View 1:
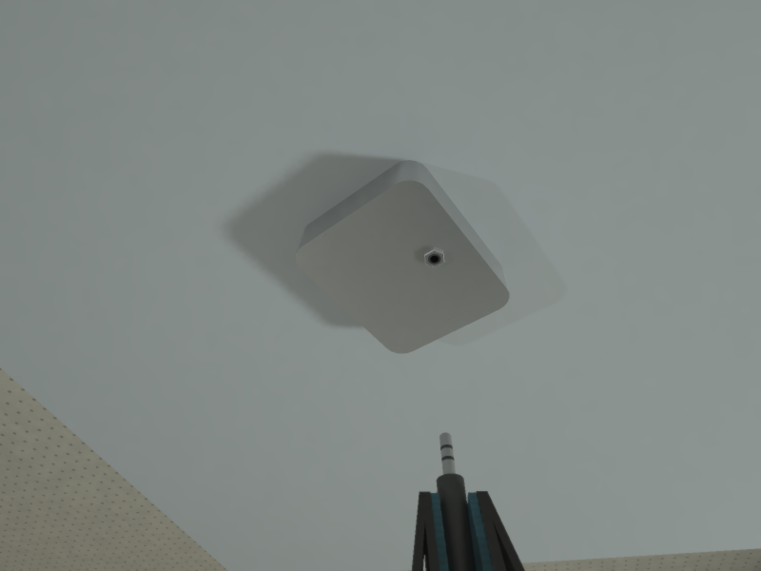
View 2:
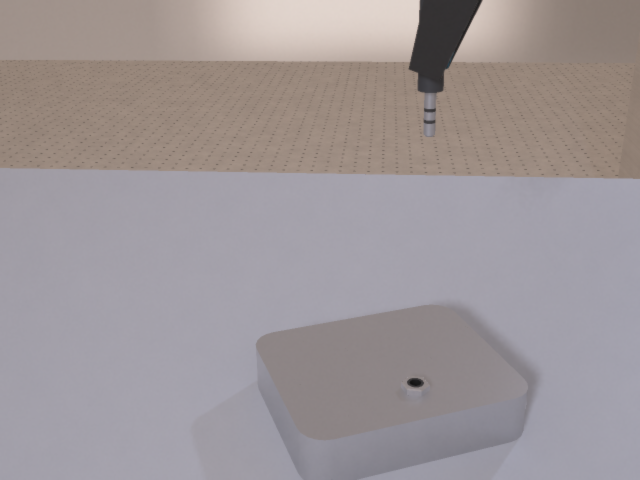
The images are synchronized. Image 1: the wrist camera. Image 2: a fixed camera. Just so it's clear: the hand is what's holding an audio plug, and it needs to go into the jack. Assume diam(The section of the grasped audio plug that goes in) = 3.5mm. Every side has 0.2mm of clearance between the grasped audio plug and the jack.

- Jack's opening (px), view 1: (434, 259)
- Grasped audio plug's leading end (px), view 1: (445, 434)
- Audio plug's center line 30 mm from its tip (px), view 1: (456, 542)
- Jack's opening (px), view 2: (415, 382)
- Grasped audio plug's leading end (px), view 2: (429, 135)
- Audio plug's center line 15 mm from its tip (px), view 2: (430, 86)
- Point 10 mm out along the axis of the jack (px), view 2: (416, 357)
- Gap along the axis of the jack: 87.5 mm
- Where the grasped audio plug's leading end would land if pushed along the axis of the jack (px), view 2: (417, 381)
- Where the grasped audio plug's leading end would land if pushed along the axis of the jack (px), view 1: (432, 257)
